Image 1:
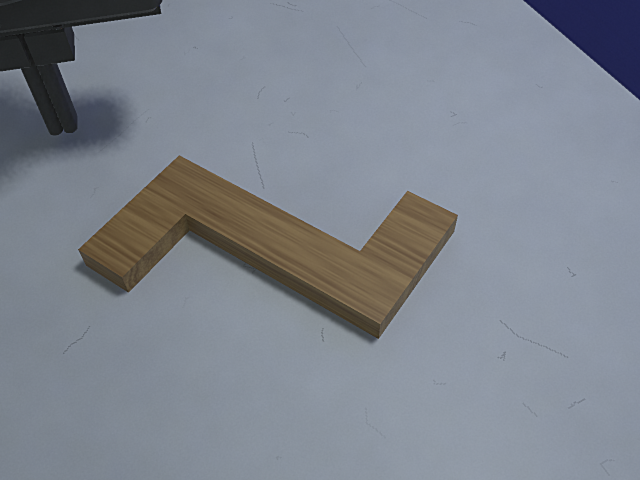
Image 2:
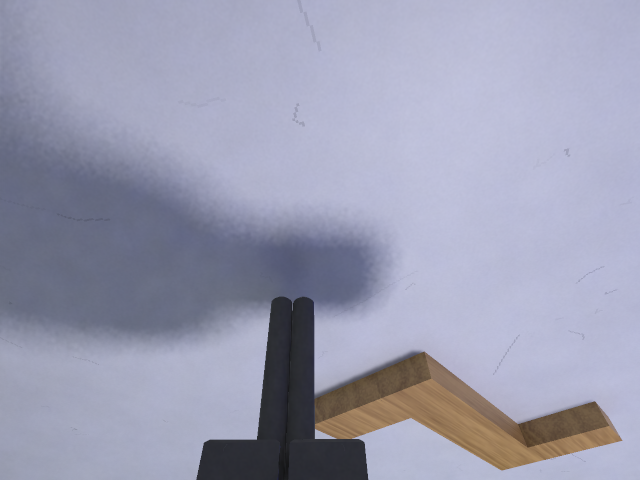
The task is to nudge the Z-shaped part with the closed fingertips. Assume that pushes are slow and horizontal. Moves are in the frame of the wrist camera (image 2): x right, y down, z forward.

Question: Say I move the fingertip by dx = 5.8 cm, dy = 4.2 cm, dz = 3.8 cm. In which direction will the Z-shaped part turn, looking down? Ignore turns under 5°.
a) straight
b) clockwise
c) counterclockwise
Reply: a
